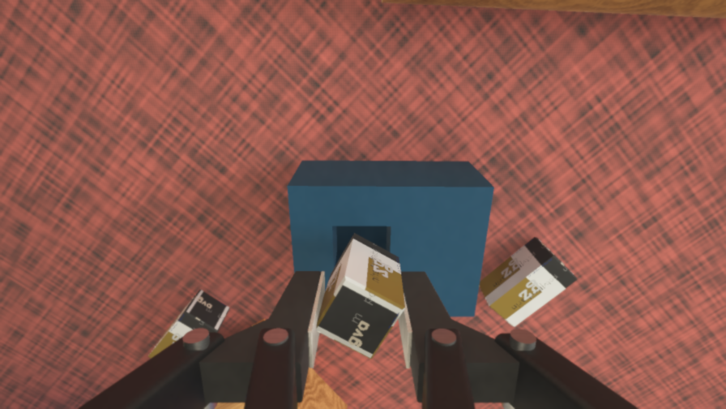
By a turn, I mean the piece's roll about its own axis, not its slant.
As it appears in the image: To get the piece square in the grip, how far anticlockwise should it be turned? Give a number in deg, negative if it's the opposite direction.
29
